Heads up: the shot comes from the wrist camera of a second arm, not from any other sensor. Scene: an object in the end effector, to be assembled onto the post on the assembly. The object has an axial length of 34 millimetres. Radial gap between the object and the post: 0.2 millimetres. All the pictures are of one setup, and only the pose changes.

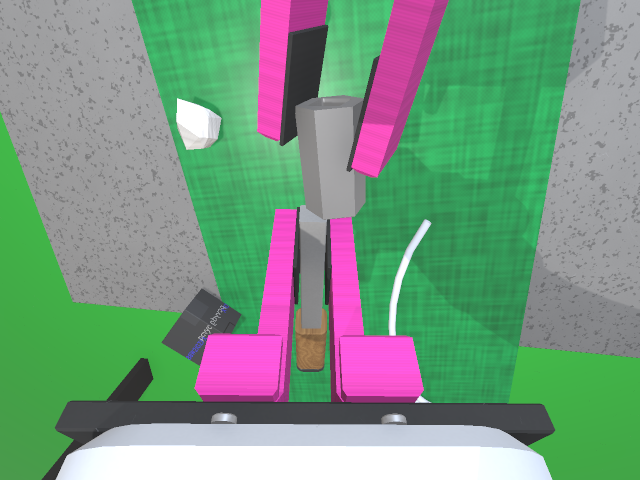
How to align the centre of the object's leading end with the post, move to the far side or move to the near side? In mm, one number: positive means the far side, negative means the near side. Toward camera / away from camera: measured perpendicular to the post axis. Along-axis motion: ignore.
-0.6
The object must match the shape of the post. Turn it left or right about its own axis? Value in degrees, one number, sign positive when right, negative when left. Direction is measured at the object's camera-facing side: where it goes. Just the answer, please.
26
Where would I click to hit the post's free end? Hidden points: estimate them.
(313, 213)
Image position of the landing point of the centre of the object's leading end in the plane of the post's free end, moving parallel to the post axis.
(335, 213)
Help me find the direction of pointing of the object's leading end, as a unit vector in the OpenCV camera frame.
[0.08, 0.83, 0.55]
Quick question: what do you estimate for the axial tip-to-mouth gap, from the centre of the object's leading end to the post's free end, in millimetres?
3.2

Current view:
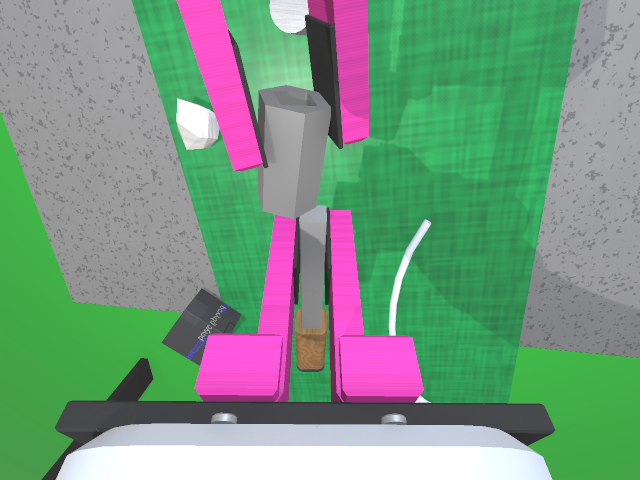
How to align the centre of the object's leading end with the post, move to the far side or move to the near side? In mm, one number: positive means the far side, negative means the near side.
0.0
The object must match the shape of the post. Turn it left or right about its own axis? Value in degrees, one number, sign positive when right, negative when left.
-17
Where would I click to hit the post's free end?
(313, 213)
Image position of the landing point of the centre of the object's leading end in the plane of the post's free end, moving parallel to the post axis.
(287, 213)
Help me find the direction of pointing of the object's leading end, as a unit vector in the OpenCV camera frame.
[-0.14, 0.73, 0.67]
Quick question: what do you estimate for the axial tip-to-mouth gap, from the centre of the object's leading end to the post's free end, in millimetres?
5.6

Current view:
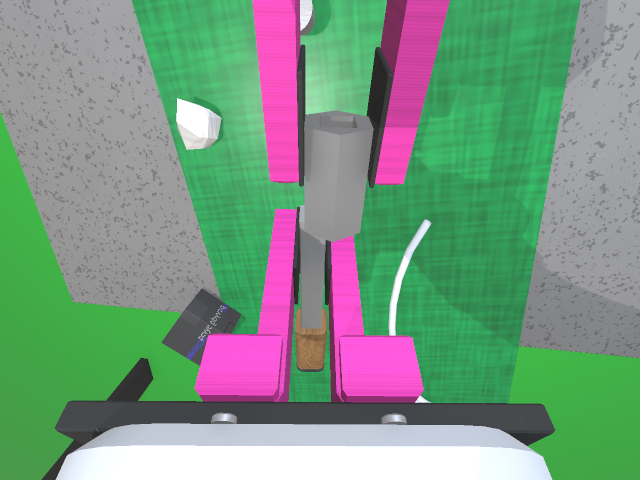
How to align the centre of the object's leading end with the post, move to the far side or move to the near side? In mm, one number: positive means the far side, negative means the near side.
6.4
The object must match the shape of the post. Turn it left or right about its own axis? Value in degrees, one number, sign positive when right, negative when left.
0
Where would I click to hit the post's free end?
(313, 213)
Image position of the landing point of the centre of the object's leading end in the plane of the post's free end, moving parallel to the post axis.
(331, 226)
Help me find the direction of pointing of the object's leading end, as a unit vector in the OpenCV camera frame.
[-0.03, 0.79, 0.61]
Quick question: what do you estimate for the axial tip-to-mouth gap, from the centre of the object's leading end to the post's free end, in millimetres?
1.0

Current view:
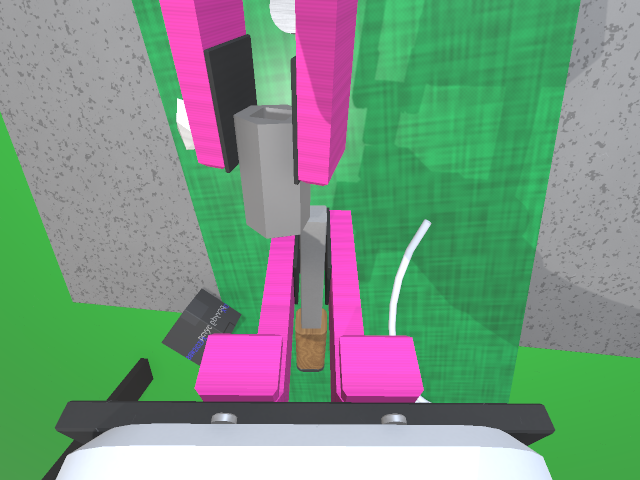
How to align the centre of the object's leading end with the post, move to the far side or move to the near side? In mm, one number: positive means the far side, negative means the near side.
7.9
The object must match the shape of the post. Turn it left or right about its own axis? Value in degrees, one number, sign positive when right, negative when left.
16
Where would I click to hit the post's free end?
(313, 213)
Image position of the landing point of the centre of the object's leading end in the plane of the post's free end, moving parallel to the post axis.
(279, 228)
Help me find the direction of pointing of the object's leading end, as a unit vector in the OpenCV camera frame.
[-0.04, 0.81, 0.59]
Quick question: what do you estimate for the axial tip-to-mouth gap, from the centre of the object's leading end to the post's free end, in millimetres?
3.1

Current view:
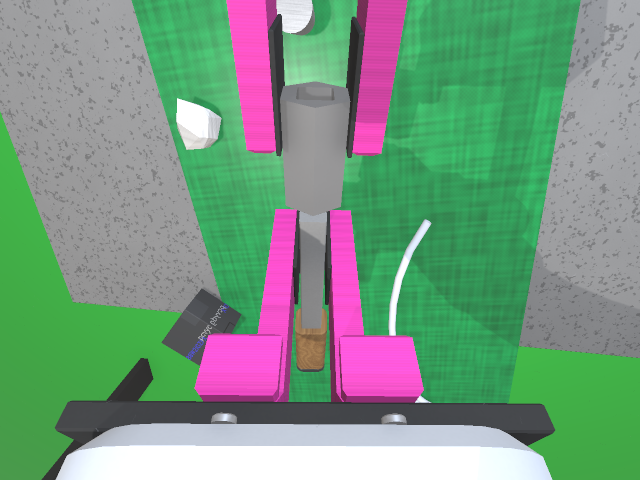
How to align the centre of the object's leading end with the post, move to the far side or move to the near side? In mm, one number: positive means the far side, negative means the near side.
0.0
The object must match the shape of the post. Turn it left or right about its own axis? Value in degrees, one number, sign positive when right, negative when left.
0
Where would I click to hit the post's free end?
(313, 213)
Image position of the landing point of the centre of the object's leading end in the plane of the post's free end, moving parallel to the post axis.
(313, 213)
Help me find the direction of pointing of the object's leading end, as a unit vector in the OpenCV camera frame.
[-0.03, 0.74, 0.68]
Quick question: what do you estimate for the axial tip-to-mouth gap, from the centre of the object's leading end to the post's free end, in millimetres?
6.7

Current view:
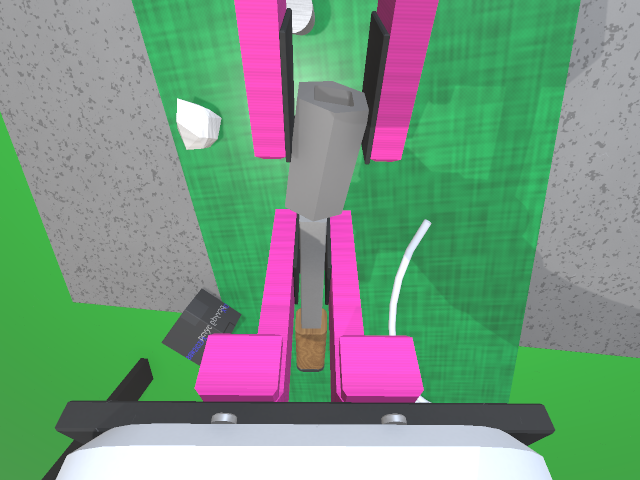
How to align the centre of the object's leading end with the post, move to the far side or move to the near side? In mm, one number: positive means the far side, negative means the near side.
4.4
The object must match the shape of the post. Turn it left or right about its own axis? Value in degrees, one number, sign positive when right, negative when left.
0
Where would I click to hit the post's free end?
(313, 213)
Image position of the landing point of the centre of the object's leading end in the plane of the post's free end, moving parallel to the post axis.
(313, 221)
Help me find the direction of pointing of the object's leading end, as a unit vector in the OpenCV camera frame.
[-0.16, 0.70, 0.70]
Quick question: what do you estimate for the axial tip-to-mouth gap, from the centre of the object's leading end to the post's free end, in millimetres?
8.5

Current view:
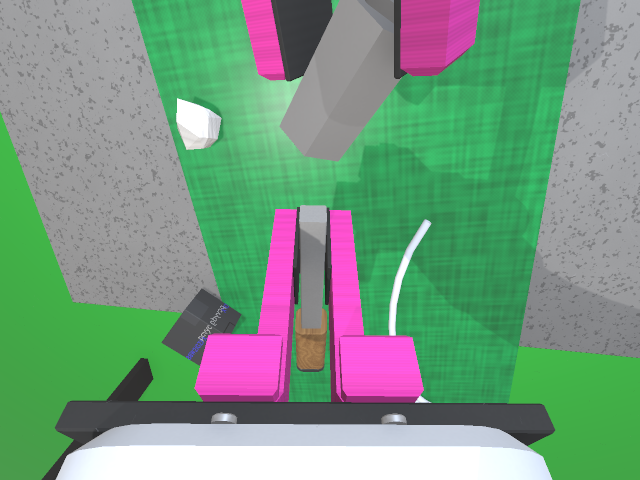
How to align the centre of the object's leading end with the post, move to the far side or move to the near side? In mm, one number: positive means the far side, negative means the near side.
5.0
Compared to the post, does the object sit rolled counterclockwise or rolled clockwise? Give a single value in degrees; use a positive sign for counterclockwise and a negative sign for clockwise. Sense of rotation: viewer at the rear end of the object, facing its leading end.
-12
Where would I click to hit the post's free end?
(313, 213)
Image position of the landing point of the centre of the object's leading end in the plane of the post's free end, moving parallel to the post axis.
(312, 222)
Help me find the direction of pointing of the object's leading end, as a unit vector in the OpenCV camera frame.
[-0.45, 0.47, 0.76]
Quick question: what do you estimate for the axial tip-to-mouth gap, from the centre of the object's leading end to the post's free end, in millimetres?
31.2
